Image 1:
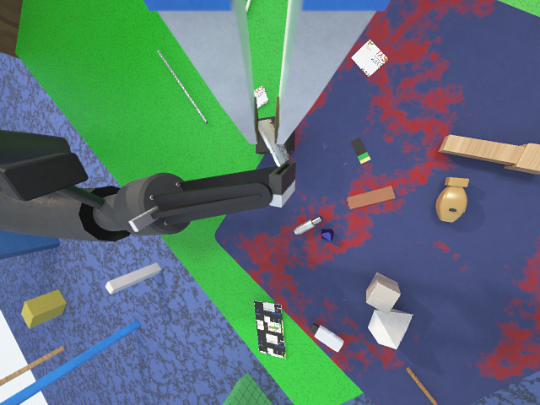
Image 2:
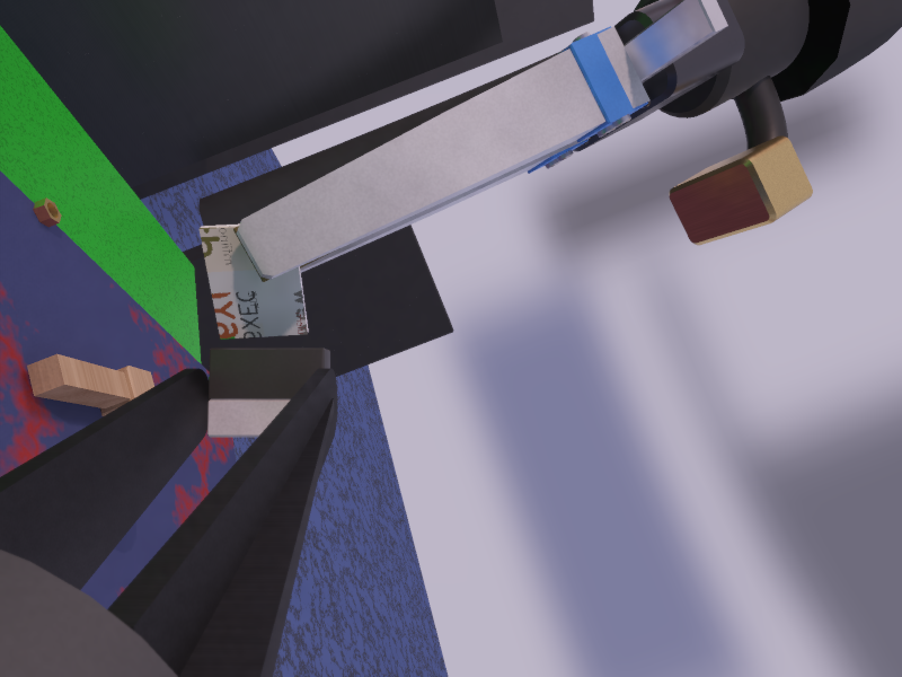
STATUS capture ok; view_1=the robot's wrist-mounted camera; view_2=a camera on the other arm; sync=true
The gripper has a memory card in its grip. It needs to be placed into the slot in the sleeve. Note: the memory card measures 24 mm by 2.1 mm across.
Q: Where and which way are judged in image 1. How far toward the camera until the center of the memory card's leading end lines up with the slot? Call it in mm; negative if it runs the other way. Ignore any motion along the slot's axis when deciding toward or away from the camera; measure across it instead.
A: 2

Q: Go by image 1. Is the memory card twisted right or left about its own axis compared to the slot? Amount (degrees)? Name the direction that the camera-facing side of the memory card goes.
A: right, 4°

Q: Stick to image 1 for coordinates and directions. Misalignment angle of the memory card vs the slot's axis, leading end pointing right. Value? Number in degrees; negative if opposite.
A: 28

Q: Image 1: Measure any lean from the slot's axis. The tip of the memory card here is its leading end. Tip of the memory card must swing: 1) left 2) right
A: 1

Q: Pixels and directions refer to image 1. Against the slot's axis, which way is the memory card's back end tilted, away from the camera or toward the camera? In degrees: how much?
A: away, 13°

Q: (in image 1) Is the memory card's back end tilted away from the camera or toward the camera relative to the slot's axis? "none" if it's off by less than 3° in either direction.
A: away

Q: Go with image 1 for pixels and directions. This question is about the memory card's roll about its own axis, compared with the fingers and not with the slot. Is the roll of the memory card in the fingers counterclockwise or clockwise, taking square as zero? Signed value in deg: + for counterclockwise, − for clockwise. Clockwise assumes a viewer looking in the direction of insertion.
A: -24

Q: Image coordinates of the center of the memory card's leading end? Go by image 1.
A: [284, 162]

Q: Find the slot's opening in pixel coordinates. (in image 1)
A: [283, 168]

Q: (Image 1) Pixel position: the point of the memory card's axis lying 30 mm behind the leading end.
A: [264, 123]

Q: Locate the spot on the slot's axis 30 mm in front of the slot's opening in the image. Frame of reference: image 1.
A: [284, 124]

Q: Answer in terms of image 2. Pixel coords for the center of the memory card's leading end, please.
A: [264, 335]

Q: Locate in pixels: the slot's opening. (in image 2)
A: [271, 349]

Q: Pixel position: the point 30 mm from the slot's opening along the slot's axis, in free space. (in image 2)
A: [273, 242]

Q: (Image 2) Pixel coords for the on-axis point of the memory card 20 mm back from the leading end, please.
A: [253, 268]

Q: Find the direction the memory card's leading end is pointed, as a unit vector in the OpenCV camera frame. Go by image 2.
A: [0.03, 0.90, 0.44]

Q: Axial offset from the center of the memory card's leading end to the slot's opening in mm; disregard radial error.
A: 4 mm

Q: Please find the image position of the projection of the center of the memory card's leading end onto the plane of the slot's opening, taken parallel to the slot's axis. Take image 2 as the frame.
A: [264, 349]

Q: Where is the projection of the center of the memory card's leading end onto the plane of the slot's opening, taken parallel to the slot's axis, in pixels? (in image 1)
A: [284, 167]
